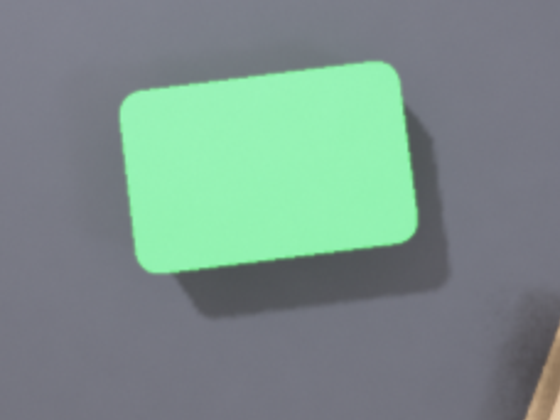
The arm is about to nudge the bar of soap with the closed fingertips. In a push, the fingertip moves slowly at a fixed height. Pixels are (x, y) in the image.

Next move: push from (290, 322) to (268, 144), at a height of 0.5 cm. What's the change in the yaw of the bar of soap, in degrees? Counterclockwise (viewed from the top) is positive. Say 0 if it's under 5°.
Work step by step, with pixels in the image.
In the image, it goes mostly up.
The center of mass is at (269, 165).
The push's line passes through the center of mass.
Pushing up, through the center of mass, slides it with almost no turn.
Answer: 0
